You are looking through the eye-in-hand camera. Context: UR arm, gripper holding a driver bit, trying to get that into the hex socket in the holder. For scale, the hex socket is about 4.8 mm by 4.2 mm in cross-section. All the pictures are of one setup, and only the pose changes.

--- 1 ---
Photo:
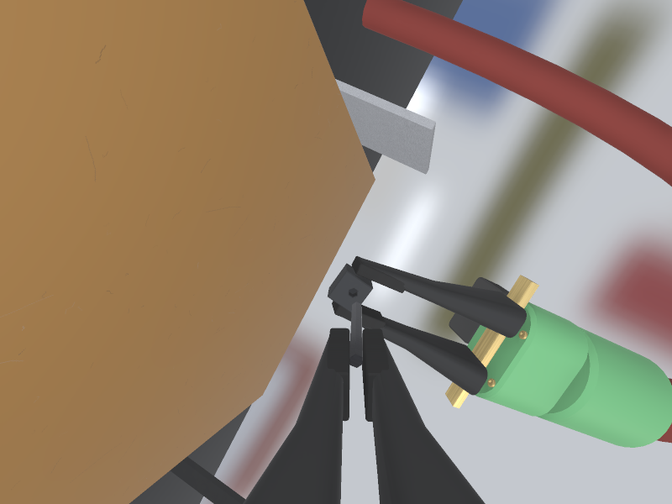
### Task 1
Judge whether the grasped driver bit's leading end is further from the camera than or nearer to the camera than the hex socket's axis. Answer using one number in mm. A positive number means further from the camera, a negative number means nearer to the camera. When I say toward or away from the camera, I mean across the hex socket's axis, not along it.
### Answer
-2.9

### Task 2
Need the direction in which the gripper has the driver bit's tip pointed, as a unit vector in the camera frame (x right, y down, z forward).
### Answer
[0.06, -0.17, 0.98]

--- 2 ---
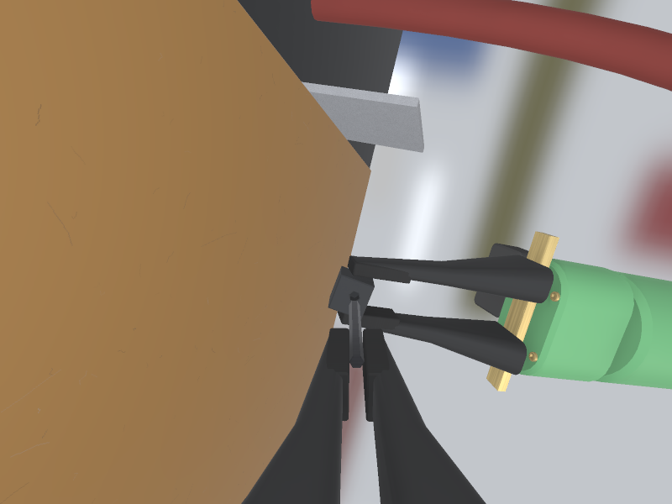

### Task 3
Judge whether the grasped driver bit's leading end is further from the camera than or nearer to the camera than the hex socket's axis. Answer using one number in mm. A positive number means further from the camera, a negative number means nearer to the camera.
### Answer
0.0

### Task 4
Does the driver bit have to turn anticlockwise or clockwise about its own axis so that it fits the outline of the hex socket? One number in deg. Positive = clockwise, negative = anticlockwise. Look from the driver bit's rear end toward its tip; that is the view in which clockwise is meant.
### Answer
21

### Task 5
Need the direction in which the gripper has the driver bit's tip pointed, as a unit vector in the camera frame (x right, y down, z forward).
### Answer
[0.04, -0.20, 0.98]

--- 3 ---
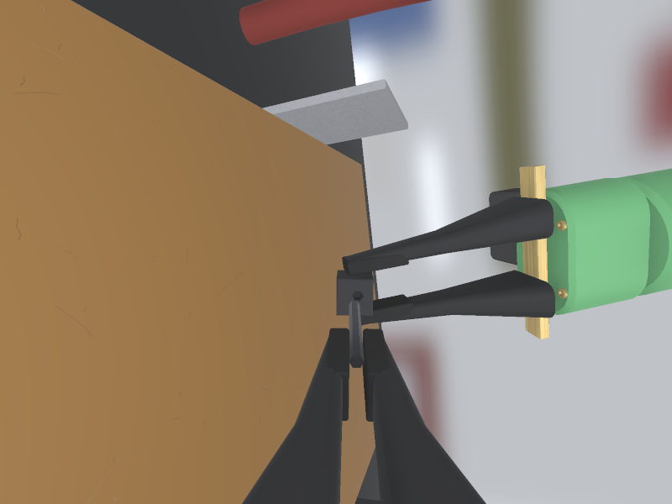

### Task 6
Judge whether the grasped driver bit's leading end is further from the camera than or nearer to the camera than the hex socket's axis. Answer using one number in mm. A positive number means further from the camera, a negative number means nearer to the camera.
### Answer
1.6

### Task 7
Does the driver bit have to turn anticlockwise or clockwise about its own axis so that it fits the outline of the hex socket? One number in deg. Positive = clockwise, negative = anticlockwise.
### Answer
0

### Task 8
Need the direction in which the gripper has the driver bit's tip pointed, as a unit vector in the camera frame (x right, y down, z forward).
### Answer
[0.04, -0.20, 0.98]

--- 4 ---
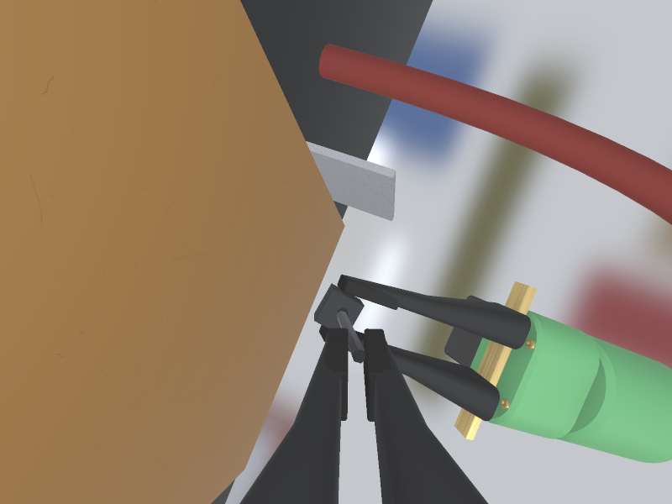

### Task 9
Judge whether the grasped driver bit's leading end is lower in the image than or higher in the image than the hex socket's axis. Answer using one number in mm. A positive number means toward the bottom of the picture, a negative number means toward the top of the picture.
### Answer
-0.5

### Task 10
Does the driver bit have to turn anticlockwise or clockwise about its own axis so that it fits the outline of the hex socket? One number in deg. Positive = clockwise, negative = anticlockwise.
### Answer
11

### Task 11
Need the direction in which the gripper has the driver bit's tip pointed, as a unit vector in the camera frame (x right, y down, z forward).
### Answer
[-0.09, -0.07, 0.99]

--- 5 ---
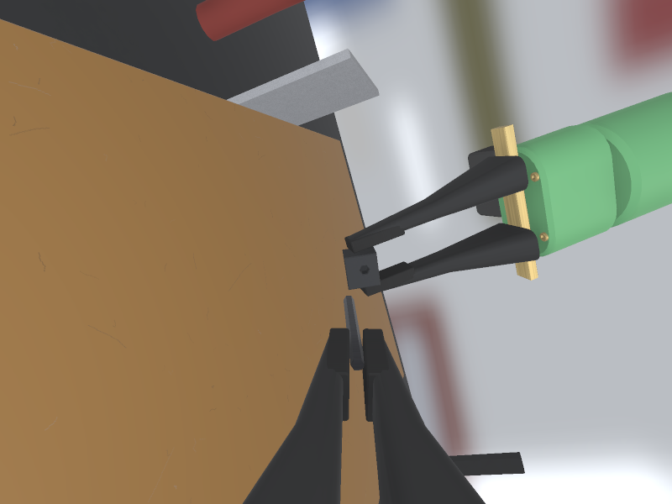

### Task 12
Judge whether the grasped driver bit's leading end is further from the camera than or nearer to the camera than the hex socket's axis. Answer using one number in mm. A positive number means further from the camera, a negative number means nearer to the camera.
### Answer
2.0

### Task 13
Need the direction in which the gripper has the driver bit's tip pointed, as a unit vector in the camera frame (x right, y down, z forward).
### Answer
[-0.02, -0.26, 0.97]

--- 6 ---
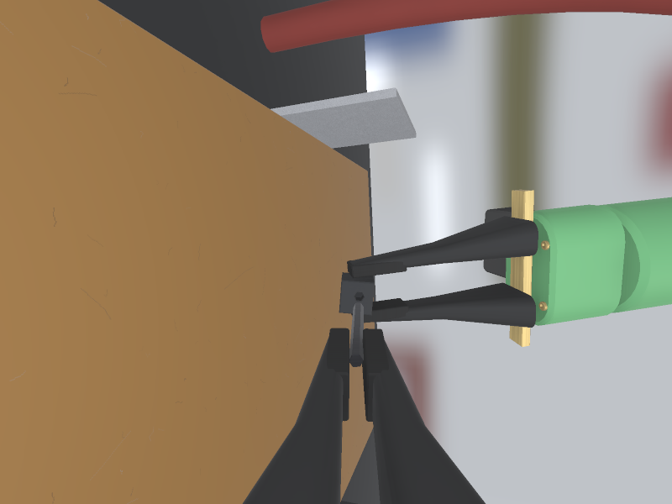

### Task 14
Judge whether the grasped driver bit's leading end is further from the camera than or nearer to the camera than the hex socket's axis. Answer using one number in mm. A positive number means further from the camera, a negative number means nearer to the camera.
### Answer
-3.7

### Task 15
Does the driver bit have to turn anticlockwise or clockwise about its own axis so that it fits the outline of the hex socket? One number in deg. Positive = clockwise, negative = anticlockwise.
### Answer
8

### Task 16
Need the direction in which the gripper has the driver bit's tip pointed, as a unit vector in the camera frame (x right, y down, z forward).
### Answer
[0.07, -0.17, 0.98]

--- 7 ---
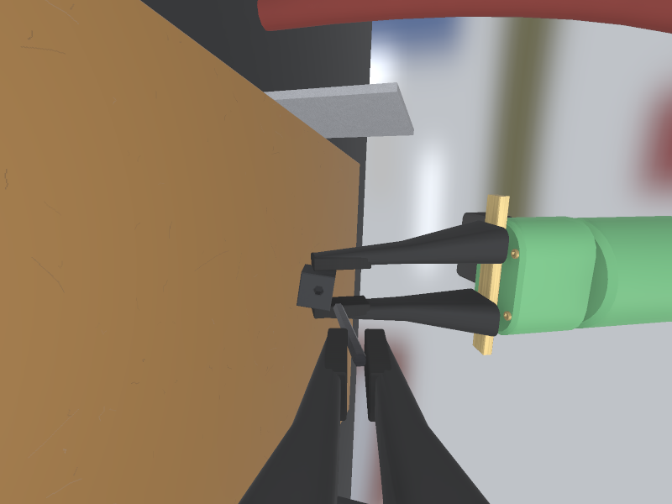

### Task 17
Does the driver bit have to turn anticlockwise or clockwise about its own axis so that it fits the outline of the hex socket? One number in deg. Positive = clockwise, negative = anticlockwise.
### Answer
9

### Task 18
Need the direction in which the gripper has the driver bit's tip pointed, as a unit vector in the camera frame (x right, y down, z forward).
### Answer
[-0.12, -0.16, 0.98]

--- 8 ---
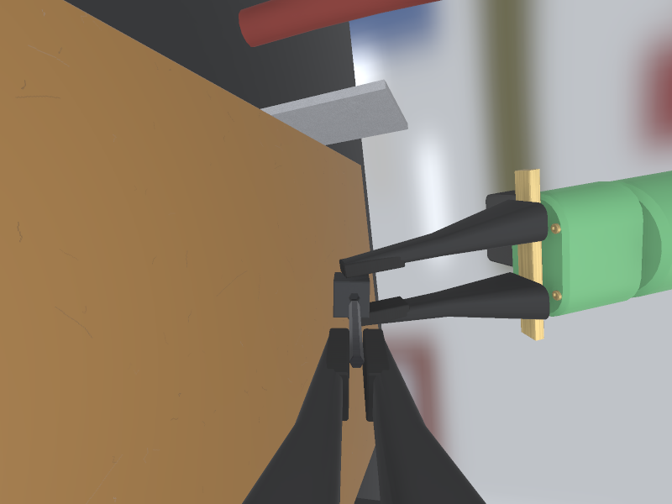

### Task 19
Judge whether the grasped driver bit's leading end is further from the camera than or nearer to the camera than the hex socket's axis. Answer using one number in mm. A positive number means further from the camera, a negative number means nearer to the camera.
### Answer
0.0

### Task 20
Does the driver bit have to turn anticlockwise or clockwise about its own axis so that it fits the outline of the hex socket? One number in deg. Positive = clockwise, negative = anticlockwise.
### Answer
0

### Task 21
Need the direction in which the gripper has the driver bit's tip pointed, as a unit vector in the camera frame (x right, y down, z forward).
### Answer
[0.04, -0.20, 0.98]
